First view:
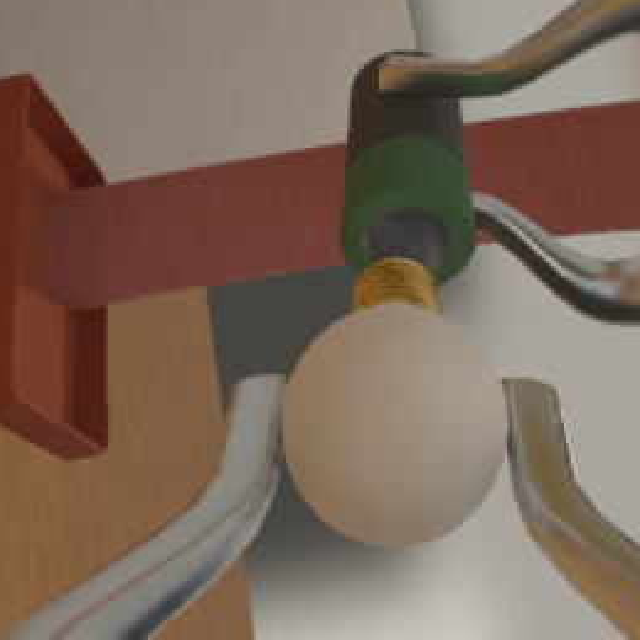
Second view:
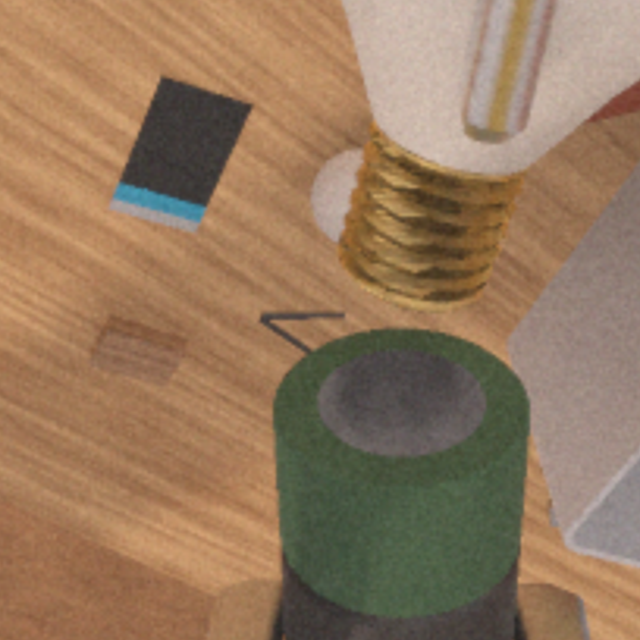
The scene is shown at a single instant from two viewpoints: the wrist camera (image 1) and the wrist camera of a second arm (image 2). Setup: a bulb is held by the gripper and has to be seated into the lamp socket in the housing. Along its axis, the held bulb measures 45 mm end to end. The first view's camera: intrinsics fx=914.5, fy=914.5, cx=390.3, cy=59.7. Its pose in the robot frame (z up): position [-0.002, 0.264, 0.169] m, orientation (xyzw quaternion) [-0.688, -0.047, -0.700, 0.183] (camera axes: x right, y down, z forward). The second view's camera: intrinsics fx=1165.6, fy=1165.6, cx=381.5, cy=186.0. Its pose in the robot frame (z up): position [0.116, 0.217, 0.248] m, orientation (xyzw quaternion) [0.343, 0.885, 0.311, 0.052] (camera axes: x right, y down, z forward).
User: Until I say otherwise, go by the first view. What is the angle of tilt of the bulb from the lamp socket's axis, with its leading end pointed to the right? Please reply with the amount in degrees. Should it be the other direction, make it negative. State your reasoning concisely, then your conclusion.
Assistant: Leading end at (396, 294)
30 mm back along its center line: (394, 414)
If it were straight, that would be at (396, 458)
The difference has a component of 1.4 px to the left
At about 7.62 px/mm, that's 1.4 / 7.62 = 0.2 mm
Its back end leans asin(0.2 / 30) = 0° that way
Answer: 0

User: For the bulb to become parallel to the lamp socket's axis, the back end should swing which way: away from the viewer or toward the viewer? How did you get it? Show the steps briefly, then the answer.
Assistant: Leading end at (396, 294)
30 mm back along its center line: (394, 414)
If it were straight, that would be at (396, 458)
The difference has a component of 37.5 px toward the viewer
At about 4.96 px/mm, that's 37.5 / 4.96 = 7.6 mm
Its back end leans asin(7.6 / 30) = 15° that way, so its leading end points away from the viewer
Answer: Away

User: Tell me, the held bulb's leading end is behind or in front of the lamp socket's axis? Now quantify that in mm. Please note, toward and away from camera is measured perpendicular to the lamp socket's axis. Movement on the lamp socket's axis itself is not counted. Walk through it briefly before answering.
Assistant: The first view: leading end at (396, 294), lamp socket at (407, 242)
The second view: leading end at (410, 270), lamp socket at (401, 399)
Let g be the gap along the axis, d the offset away from the first view's camera, and s the offset to the right in the first view
s ≈ -2.0 mm
In the first view it looks 8.1 mm out along the axis: 0.67 g + 0.74 d + 0.01 s = 8.1
In the second view it looks 0.6 mm across the axis (right is positive): -1.0 d + 0.02 s = 0.6
Solving: g = 12.8 mm, d = -0.6 mm
Answer: 0.6 mm in front

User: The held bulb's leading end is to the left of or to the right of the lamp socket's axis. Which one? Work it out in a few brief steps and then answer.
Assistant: Leading end at (396, 294), lamp socket at (407, 242)
Gap along the axis ≈ 12.8 mm
Pushed straight in, it lands at (396, 240)
Its miss has a component of 11.8 px to the left
Scale that way ≈ 5.77 px/mm
Offset = 11.8 / 5.77 = 2.0 mm
Answer: Left
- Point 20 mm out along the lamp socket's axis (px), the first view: (409, 330)
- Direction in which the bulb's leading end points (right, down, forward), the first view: [0.01, -0.28, 0.96]
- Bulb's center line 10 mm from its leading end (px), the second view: (441, 172)
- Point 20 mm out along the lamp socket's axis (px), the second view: (403, 210)
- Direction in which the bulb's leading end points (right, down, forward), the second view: [-0.25, 0.86, 0.45]
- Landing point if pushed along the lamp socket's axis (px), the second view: (408, 385)
